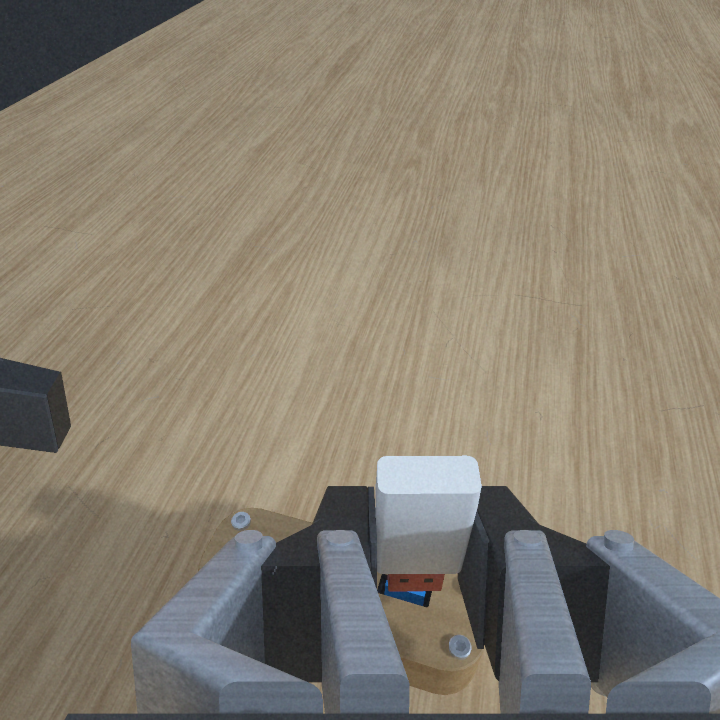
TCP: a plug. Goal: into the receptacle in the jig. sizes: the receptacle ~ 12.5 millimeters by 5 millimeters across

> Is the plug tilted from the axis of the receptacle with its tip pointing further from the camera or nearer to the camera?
Further

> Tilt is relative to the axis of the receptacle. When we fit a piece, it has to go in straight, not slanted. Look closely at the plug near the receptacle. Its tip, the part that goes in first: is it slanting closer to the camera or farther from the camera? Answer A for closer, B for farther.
B

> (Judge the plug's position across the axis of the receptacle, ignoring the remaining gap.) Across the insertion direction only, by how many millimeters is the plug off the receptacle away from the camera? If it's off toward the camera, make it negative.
-1 mm

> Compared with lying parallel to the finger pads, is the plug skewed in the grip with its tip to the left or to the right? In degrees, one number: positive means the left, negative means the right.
0

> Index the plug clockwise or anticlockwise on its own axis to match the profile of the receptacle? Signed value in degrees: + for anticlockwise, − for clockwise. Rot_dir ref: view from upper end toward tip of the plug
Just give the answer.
-17

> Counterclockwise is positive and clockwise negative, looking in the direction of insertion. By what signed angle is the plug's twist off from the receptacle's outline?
+17°

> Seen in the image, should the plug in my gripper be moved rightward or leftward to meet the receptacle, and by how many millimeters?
Leftward, 2 mm

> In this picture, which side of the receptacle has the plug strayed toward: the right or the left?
It has strayed toward the right.
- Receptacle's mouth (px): (404, 590)
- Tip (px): (414, 581)
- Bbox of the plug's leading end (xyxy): [387, 572, 441, 591]
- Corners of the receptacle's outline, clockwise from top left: (381, 573), (432, 587), (428, 608), (376, 592)
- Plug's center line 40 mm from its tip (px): (427, 483)
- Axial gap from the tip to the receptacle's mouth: 7 mm
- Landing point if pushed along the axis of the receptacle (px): (412, 595)
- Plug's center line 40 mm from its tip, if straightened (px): (428, 478)
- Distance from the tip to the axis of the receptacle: 2 mm
